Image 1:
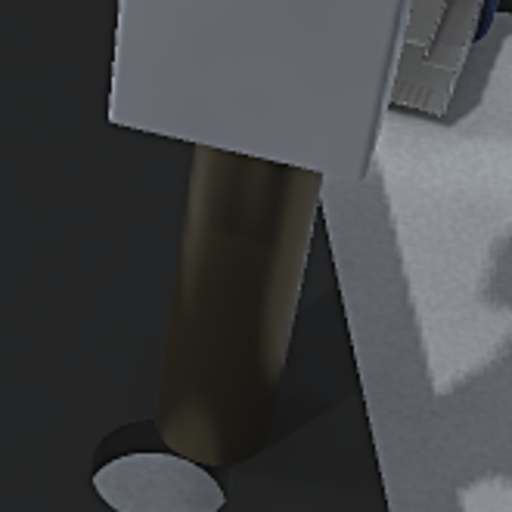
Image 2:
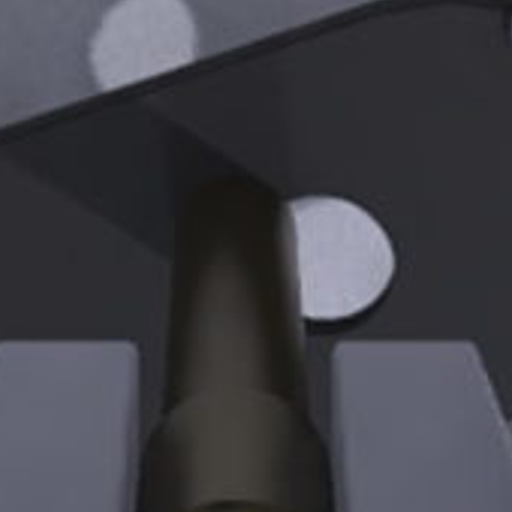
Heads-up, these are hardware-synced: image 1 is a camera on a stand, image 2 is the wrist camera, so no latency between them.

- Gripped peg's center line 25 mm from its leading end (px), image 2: (235, 347)
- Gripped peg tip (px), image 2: (235, 234)
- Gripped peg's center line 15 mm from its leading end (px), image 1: (233, 302)

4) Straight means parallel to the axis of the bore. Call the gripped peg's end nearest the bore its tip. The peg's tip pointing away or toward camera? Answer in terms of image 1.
away

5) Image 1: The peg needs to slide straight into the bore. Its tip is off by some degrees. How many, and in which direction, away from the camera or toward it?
5 degrees, away from the camera.
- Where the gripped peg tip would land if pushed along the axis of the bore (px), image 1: (212, 423)
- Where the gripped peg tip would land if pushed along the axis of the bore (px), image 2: (236, 232)

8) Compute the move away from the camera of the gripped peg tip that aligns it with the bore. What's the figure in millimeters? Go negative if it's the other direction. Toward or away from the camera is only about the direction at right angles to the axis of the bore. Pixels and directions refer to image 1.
-6.3
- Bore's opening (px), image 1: (161, 471)

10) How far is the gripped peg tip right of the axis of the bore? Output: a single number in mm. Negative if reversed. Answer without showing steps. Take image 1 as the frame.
+3.4

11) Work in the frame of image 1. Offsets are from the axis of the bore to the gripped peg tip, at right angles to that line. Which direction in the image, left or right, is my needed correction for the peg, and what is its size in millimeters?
Left, 3.4 mm
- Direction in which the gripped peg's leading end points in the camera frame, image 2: [0.00, -0.21, 0.98]
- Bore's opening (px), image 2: (320, 267)
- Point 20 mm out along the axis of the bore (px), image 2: (303, 358)
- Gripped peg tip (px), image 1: (213, 418)
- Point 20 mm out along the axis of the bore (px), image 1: (190, 298)

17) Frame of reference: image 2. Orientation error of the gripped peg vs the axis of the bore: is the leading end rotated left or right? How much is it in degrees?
5 deg left

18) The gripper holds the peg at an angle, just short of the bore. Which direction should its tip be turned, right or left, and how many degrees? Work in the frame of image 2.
Right, 5 degrees
